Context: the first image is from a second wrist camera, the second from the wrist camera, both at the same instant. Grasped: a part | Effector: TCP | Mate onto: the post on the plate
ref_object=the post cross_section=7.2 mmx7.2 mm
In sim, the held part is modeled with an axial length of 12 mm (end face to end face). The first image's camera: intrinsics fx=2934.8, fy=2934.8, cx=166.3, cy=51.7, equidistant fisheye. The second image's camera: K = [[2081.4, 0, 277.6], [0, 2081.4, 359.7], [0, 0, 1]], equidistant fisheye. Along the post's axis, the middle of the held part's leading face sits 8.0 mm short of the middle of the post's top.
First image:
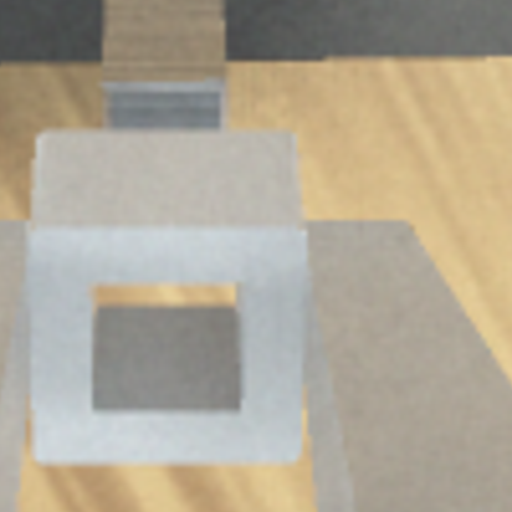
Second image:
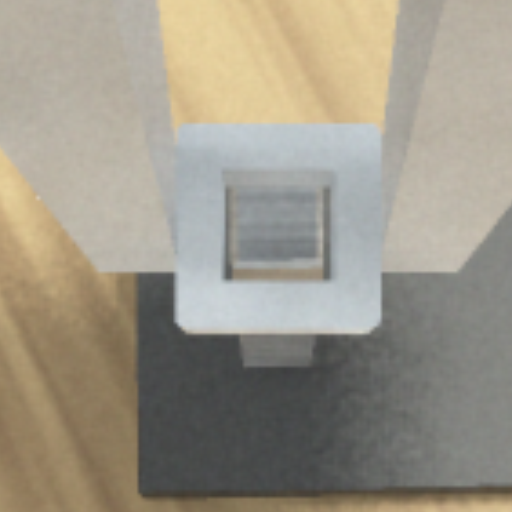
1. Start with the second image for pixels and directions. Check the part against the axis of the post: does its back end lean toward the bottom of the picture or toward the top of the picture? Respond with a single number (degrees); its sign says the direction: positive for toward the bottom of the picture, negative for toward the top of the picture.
+6.0
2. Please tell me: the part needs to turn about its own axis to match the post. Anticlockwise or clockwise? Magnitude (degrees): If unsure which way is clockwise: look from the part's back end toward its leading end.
Anticlockwise, 0.9°
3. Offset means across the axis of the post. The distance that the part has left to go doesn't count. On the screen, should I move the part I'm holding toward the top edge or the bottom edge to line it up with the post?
top
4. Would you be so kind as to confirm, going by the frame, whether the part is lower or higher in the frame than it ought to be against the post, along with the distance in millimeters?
Lower, 2.8 mm
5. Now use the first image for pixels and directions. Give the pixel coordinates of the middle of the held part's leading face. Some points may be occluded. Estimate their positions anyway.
(166,242)
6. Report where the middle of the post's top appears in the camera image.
(165,143)
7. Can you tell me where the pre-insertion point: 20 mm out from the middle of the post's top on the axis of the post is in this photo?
(165,281)
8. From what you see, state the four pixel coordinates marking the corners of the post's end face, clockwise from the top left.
(109,93), (219,91), (220,193), (112,195)
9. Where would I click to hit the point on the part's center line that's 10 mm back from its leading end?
(167,334)
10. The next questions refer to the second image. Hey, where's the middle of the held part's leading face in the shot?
(277,238)
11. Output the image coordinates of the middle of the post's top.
(277,221)
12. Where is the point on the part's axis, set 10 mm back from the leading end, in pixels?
(278,226)
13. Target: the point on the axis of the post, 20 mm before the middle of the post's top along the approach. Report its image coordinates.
(277,165)
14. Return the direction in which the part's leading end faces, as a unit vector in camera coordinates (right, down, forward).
[0.00, 0.02, 1.00]
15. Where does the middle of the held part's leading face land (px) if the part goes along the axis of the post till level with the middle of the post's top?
(277,257)
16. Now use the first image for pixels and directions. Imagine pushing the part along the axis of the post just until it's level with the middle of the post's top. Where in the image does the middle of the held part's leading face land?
(166,190)
